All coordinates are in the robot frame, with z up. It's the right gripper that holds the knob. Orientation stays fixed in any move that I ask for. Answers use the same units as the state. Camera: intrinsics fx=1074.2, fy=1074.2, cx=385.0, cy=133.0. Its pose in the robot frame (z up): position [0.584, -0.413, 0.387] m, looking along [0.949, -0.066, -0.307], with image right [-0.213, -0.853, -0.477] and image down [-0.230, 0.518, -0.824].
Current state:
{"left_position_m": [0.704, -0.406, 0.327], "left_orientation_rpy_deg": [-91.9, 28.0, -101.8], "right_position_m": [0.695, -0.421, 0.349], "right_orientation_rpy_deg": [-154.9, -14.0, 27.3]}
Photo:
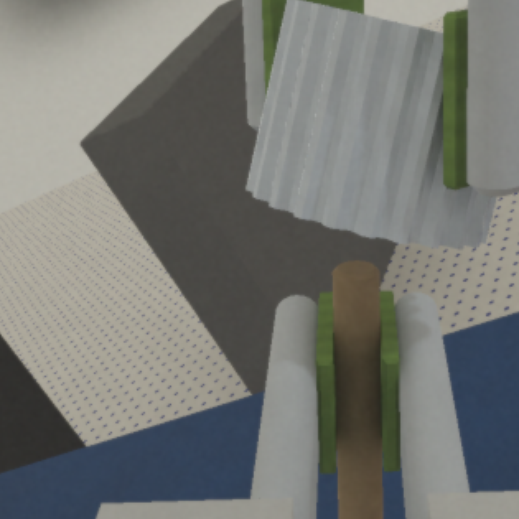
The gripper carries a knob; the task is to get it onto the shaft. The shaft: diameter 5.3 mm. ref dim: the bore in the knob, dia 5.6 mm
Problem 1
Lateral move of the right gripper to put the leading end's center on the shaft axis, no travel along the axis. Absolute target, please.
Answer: [0.696, -0.420, 0.350]
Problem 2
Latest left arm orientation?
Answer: [-91.9, 28.0, -101.8]
